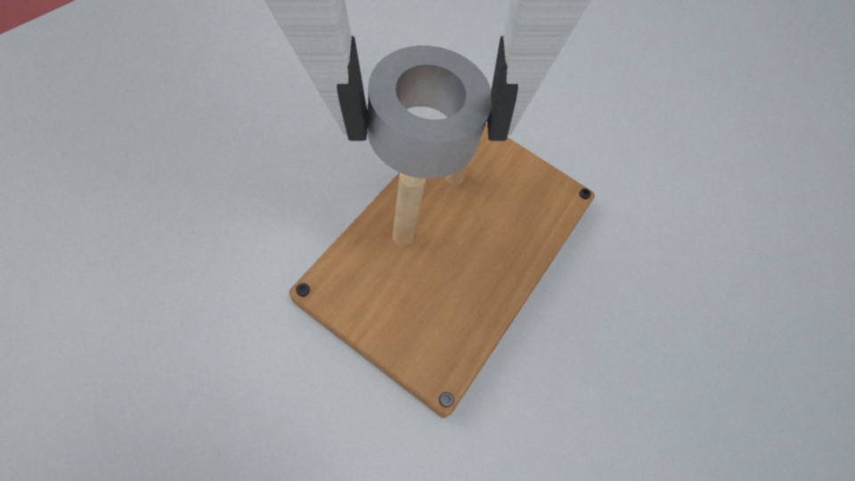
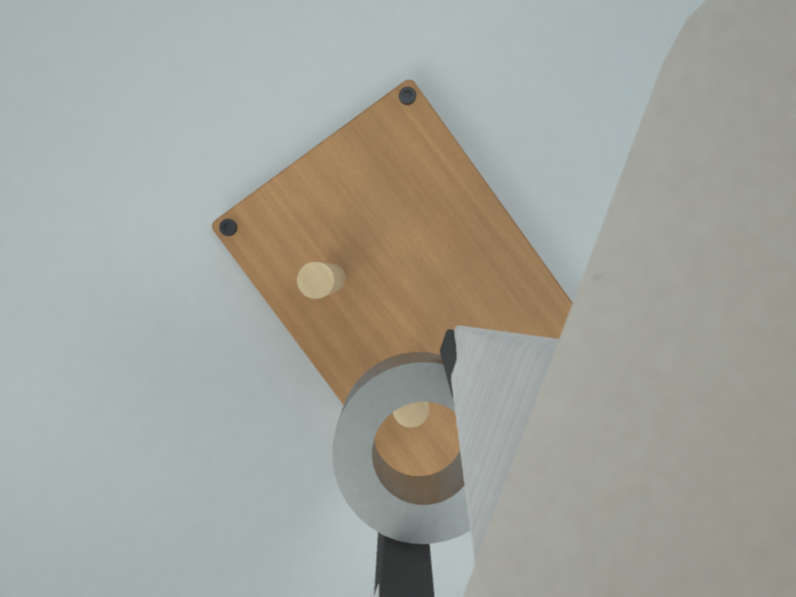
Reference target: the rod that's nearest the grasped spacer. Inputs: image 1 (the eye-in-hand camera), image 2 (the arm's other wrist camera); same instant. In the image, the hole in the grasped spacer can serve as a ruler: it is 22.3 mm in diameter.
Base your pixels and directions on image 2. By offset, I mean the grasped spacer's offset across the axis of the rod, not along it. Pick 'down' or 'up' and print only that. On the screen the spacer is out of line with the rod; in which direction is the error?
up
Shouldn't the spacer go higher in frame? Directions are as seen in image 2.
No
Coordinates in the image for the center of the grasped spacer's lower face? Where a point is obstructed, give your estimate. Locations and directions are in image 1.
(423, 131)
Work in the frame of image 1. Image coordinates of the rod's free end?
(412, 176)
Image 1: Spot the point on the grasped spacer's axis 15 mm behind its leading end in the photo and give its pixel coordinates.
(429, 102)
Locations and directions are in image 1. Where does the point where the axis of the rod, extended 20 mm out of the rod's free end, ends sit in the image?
(417, 146)
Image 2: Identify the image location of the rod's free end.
(410, 409)
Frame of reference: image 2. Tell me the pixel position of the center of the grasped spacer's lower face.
(419, 431)
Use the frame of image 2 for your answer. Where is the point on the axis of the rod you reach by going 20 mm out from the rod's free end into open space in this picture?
(414, 426)
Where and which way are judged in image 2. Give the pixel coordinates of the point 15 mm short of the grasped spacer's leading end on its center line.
(422, 447)
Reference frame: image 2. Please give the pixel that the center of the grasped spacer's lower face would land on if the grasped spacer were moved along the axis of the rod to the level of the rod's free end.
(413, 405)
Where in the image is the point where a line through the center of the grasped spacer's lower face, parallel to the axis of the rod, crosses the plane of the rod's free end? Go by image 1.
(415, 176)
